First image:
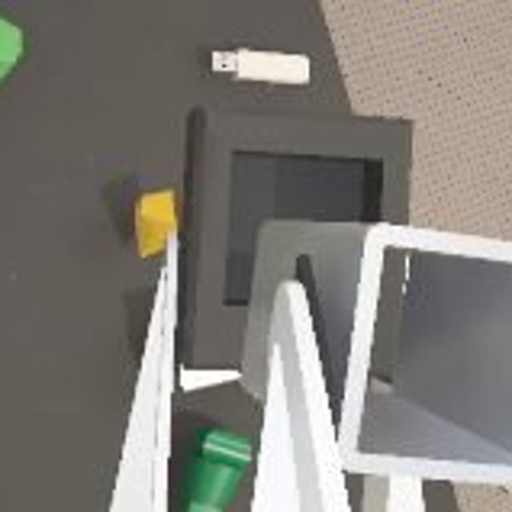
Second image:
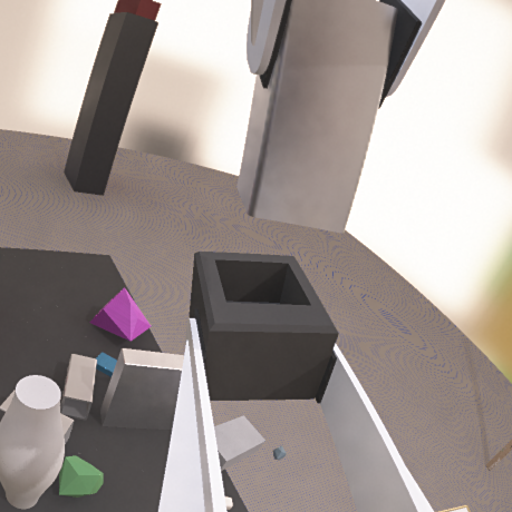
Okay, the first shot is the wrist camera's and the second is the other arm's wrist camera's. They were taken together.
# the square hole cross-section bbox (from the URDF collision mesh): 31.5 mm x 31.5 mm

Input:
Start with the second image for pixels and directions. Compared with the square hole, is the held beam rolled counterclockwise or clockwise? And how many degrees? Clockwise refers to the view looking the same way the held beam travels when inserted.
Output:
4° clockwise
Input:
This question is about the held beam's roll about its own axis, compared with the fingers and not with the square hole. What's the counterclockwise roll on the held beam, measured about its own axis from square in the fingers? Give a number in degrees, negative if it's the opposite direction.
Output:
-4
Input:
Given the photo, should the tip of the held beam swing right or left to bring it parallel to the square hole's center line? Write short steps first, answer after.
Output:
Tip at (287, 206)
50 mm back along its center line: (320, 50)
If it were straight, that would be at (309, 47)
The difference has a component of 11.4 px right
At about 3.57 px/mm, that's 11.4 / 3.57 = 3.2 mm
Its tail end leans asin(3.2 / 50) = 4° that way, so its tip points left
So: right
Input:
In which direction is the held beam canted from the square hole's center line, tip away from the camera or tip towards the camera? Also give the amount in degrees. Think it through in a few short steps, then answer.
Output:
If it were straight, the held beam would be seen about 72° from end-on
It's seen about 73° from end-on
Its tail end leans 73 - 72 = 1° away from the camera, so its tip points towards the camera
So: 1° towards
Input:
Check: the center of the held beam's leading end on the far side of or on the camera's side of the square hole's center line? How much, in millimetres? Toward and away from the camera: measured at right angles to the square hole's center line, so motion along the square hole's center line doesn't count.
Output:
13.1 mm to the camera's side
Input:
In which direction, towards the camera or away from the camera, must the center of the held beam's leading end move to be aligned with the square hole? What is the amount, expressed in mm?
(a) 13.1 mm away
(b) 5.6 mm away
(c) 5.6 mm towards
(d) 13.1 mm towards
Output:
a
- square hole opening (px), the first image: (304, 231)
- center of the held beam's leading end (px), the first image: (333, 314)
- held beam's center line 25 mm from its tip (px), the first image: (372, 328)
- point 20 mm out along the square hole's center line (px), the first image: (321, 233)
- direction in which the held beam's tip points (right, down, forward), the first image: [-0.10, -0.08, 0.99]
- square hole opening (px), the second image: (260, 280)
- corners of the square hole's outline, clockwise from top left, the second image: (214, 259), (288, 263), (311, 305), (226, 302)
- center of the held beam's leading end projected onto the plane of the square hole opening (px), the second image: (269, 301)
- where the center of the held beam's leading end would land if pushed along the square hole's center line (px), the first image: (301, 300)
